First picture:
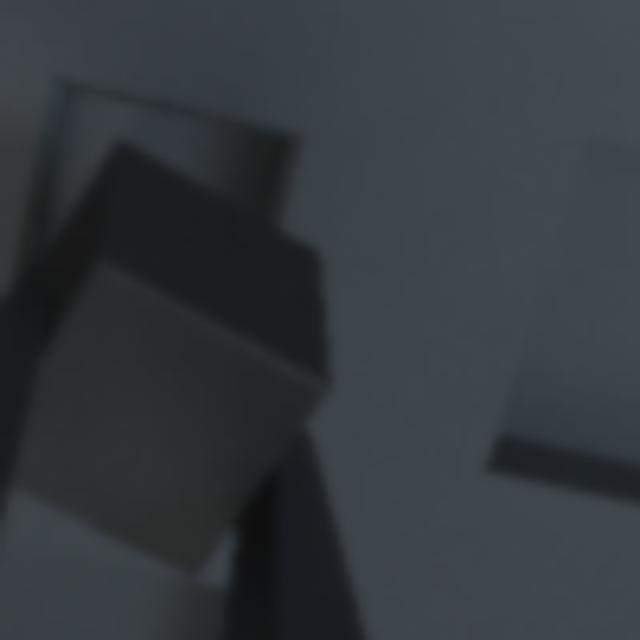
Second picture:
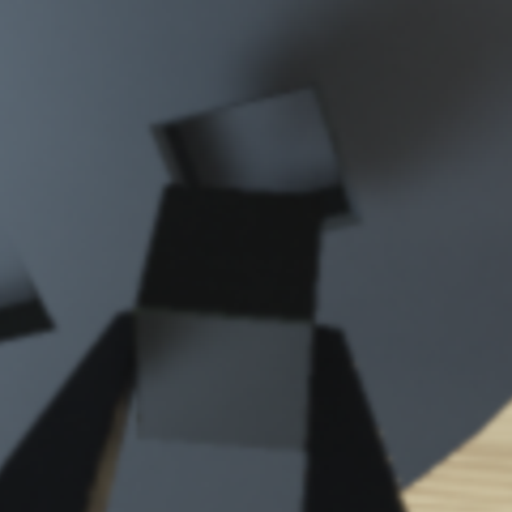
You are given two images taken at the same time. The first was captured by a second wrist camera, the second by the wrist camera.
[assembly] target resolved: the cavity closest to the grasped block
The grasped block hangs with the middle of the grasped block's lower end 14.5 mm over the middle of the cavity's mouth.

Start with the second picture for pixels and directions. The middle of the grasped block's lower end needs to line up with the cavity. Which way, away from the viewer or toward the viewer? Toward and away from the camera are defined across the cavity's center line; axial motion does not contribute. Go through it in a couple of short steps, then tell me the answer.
The second picture: leading end at [242, 252], cavity at [258, 175]
The first picture: leading end at [160, 284], cavity at [151, 222]
Let g be the gap along the axis, d the offset away from the second picture's camera, and s the offset to the right in the second picture
s ≈ -1.5 mm
In the second picture it looks 9.2 mm out along the axis: 0.55 g + 0.83 d + 0.01 s = 9.2
In the first picture it looks 4.6 mm out along the axis: 0.38 g - 0.88 d - 0.3 s = 4.6
Solving: g = 14.5 mm, d = 1.5 mm
Answer: Toward
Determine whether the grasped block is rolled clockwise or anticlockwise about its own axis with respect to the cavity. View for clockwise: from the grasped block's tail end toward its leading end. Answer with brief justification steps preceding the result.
Across its leading end, its midline runs from [165, 246] to [320, 258]
Matched to the cavity, that would run from [169, 267] to [317, 237]
So it's rolled about 19° clockwise
Answer: Clockwise
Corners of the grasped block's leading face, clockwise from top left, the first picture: [118, 135], [320, 249], [200, 424], [3, 318]
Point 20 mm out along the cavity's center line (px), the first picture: [128, 317]
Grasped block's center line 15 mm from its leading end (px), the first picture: [153, 372]
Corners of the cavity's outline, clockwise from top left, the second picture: [160, 130], [312, 92], [353, 218], [209, 252]
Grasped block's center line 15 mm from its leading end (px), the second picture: [230, 333]
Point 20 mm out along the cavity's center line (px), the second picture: [254, 271]
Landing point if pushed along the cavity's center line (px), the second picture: [246, 184]
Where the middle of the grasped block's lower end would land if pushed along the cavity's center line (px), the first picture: [174, 218]
